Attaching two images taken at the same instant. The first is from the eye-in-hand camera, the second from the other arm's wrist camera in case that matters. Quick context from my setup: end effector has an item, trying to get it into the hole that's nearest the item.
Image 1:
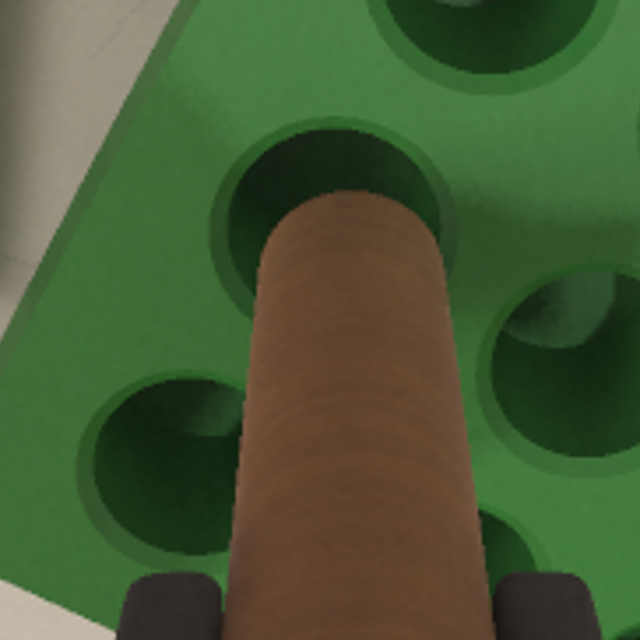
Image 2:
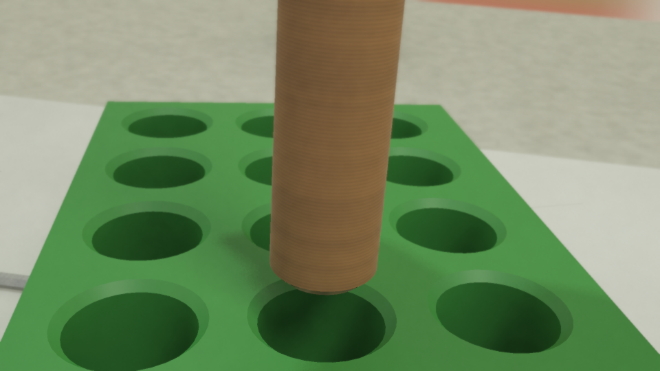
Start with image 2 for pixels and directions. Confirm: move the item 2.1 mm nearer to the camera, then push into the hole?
Yes. It's already straight, so go ahead.
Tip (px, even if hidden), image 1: [351, 271]
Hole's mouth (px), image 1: [333, 235]
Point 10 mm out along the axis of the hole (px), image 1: [333, 269]
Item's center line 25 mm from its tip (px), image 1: [353, 369]
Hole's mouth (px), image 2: [322, 314]
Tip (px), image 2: [322, 270]
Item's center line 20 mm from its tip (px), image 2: [329, 171]
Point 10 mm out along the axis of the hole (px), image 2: [325, 268]
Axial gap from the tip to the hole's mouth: 8.1 mm
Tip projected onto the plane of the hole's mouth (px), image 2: [320, 307]
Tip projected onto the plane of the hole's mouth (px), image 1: [350, 244]
